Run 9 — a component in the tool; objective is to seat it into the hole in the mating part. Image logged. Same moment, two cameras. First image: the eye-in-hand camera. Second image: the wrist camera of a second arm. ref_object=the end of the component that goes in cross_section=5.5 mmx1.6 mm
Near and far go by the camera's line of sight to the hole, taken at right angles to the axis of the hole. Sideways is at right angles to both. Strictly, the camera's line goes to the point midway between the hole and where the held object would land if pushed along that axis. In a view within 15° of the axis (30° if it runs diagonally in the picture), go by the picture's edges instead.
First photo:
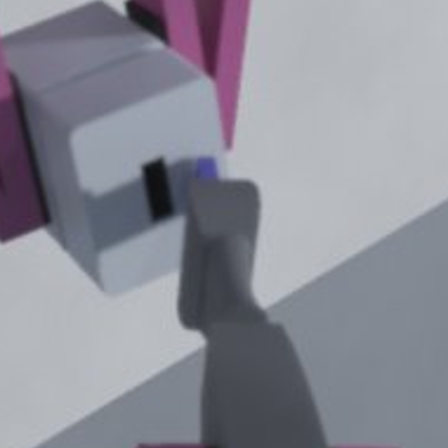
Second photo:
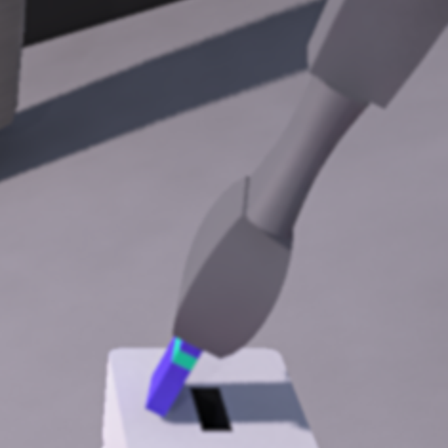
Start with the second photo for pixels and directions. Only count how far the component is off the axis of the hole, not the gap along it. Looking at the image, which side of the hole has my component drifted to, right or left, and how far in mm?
Left, 4.2 mm
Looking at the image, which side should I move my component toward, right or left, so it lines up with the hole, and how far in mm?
Right, 4.2 mm
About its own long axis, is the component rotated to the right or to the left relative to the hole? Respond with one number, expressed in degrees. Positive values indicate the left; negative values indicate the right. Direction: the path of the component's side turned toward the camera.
13.8
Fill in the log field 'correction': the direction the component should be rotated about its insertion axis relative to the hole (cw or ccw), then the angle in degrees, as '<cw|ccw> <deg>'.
ccw 13.8
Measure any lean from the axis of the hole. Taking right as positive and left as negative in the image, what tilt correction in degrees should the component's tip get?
21.5°
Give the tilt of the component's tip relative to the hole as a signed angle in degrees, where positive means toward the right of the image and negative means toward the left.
-21.5°
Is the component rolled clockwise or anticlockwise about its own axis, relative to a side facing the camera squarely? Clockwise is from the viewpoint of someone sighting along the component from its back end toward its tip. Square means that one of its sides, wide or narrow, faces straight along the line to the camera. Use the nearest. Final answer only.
Anticlockwise
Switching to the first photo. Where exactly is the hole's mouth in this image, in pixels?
(157, 190)
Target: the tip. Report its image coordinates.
(202, 182)
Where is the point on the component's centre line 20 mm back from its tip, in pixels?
(228, 305)
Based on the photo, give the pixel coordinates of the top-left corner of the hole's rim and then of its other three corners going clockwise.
(140, 165), (164, 155), (175, 214), (151, 224)
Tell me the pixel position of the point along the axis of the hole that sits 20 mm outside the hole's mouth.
(268, 289)
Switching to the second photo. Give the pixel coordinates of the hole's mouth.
(210, 408)
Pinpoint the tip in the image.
(156, 397)
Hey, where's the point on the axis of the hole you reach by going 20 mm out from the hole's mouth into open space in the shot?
(240, 169)
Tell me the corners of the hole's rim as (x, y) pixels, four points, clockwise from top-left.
(189, 386), (219, 386), (233, 431), (201, 431)
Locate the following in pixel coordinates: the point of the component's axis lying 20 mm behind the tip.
(285, 177)
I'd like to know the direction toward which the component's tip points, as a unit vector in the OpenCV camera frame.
[-0.37, 0.78, 0.50]
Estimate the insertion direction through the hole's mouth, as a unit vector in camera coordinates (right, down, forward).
[0.00, 0.85, 0.53]
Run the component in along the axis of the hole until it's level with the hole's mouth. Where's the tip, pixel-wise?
(156, 404)
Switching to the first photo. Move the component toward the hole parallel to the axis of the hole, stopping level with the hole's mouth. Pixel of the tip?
(199, 179)
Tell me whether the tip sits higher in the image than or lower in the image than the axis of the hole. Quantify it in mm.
3.1 mm higher
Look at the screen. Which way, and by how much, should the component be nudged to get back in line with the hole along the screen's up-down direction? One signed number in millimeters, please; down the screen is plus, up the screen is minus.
+3.1 mm
